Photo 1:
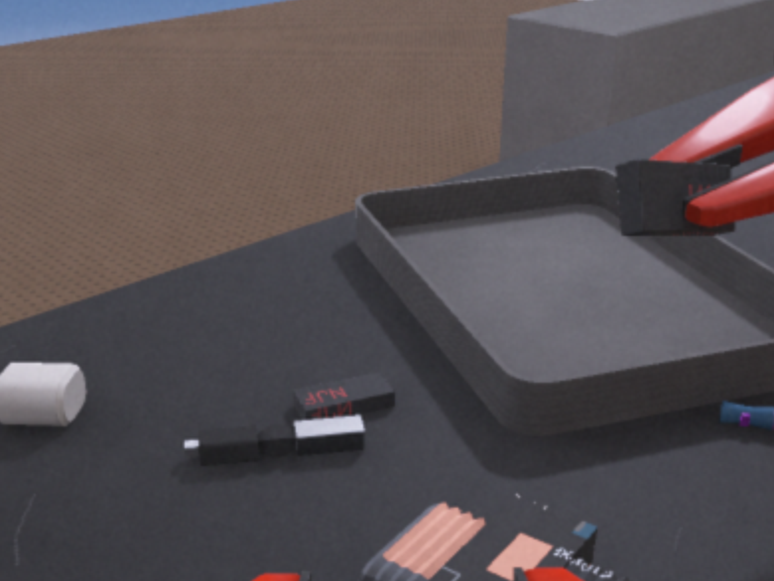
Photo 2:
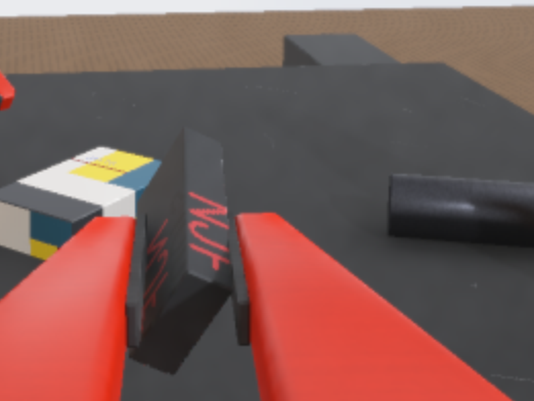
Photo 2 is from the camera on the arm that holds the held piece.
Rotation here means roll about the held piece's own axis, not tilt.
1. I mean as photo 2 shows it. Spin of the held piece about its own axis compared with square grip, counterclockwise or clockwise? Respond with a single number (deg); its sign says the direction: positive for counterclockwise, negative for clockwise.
-29
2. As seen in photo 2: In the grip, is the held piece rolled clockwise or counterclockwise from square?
clockwise
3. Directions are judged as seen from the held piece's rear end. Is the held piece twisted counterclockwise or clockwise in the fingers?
clockwise
